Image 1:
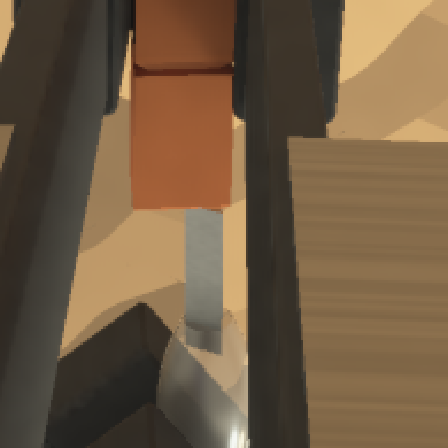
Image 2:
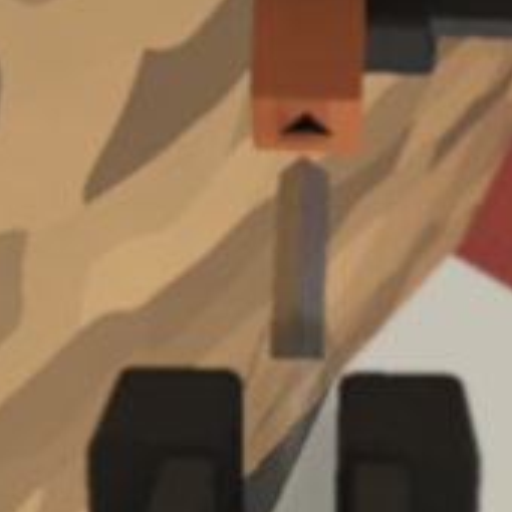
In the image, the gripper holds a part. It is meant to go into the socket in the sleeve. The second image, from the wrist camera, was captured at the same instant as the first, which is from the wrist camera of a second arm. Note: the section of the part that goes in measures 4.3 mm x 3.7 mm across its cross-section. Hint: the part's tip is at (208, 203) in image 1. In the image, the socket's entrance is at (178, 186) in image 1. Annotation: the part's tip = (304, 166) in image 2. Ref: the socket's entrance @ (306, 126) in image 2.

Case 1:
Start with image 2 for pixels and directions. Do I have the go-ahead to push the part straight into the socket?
Not yet. Move the part 3 mm toward the viewer. Then slide it straight in.
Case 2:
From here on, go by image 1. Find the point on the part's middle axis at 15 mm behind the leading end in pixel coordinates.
(207, 331)
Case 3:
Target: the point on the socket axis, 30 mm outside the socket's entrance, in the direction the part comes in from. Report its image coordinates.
(173, 442)
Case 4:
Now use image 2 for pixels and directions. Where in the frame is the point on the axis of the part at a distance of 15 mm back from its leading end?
(296, 338)
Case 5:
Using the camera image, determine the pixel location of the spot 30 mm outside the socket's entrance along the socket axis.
(295, 486)
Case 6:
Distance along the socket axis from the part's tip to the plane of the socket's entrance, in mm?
2 mm
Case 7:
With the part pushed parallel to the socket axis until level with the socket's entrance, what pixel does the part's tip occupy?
(304, 144)
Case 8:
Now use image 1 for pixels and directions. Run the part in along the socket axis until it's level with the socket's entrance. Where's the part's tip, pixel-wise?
(209, 184)
